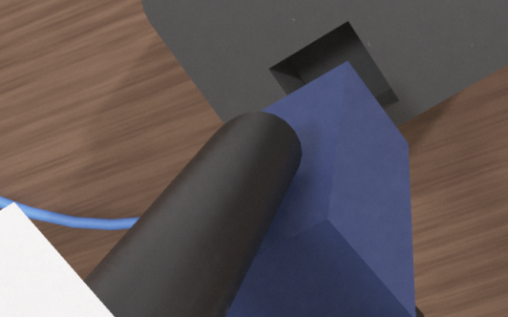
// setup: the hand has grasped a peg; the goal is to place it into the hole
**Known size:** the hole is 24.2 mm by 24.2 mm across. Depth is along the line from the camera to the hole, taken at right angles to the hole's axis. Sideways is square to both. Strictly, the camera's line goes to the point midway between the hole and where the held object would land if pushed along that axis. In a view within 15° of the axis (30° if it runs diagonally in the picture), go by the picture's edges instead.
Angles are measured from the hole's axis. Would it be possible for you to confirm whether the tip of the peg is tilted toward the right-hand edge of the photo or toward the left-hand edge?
It is tilted toward the left-hand edge.
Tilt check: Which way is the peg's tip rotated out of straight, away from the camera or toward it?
The tip is rotated 8° toward the camera.
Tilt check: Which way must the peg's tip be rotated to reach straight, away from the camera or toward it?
The tip must be rotated 8° away from the camera.
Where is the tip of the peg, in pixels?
[332, 129]
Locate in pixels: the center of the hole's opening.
[334, 84]
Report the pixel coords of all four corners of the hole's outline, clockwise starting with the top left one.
[268, 68], [348, 20], [399, 100], [321, 145]
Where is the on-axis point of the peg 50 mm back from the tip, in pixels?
[309, 295]
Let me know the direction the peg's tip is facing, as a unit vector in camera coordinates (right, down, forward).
[-0.05, -0.49, 0.87]
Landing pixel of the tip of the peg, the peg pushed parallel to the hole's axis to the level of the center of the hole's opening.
[349, 91]
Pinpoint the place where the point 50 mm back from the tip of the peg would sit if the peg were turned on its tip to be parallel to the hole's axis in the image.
[281, 246]
